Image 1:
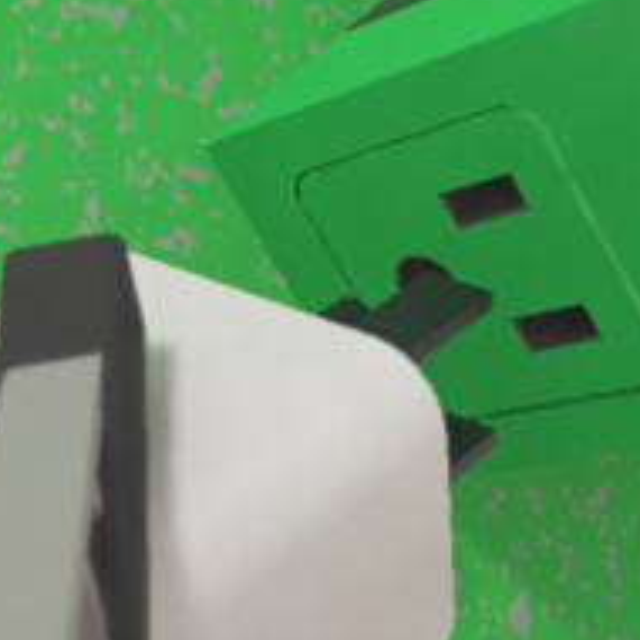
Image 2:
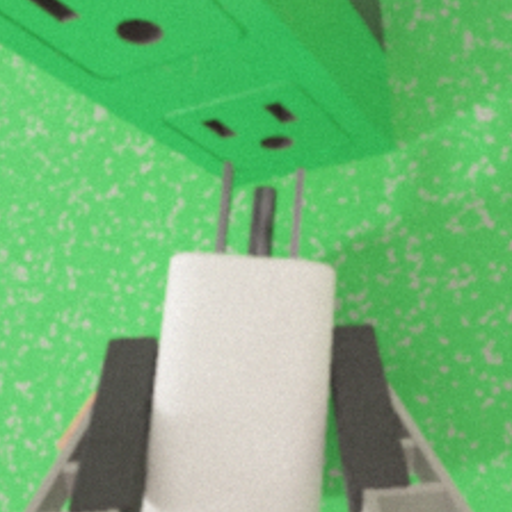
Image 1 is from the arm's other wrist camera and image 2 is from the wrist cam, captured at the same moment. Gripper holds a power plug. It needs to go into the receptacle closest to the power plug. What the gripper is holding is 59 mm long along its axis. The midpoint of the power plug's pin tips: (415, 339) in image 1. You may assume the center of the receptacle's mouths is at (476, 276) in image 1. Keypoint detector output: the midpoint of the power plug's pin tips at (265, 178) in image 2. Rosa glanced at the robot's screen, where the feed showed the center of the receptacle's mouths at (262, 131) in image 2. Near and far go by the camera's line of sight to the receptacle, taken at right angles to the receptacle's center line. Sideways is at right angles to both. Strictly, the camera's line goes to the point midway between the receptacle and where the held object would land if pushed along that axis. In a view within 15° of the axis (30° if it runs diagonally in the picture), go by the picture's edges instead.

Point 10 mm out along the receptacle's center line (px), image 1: (413, 341)
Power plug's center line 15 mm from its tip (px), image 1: (297, 423)
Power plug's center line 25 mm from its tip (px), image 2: (252, 311)
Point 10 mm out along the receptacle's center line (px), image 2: (264, 180)
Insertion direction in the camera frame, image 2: [-0.07, -0.95, 0.32]
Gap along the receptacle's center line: 9.5 mm
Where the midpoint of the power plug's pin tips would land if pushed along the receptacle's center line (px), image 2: (263, 131)
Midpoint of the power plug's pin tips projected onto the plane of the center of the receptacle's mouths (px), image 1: (475, 277)
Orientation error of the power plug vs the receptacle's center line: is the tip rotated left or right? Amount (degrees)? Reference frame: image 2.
7° right
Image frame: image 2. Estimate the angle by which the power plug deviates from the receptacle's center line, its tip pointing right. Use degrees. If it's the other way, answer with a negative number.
+7
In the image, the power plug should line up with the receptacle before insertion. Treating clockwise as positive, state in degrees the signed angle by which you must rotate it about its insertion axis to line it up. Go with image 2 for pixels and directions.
-27°
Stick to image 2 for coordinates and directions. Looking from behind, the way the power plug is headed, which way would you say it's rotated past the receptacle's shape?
Clockwise.
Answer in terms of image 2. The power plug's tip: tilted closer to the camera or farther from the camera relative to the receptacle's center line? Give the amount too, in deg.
4° closer
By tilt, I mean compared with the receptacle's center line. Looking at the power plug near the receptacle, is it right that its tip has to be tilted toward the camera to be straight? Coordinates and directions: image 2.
No
